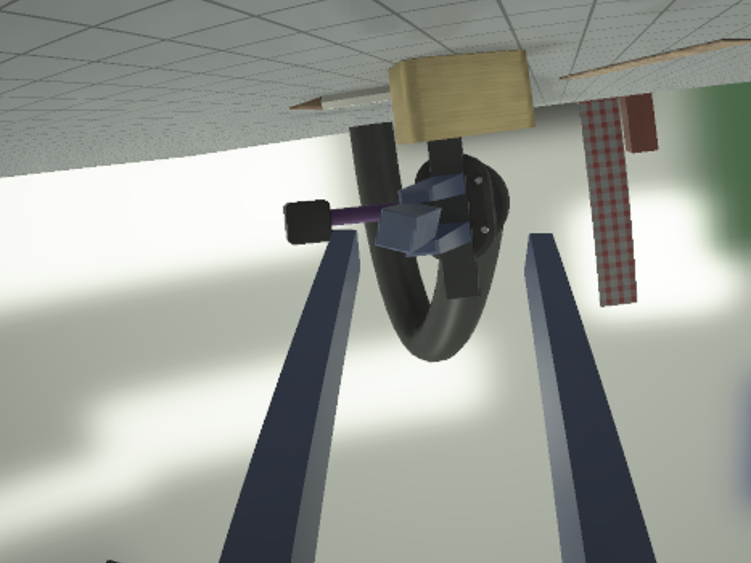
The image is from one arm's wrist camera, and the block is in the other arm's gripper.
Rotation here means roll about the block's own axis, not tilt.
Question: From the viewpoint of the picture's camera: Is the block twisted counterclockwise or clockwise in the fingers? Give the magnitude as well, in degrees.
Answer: 19 degrees clockwise

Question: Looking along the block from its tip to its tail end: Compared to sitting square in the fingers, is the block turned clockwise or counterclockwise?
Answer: Clockwise

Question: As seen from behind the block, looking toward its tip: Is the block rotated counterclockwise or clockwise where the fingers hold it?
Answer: Counterclockwise

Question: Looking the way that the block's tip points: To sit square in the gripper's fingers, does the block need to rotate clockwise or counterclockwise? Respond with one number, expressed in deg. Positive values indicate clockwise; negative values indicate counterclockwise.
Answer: 19
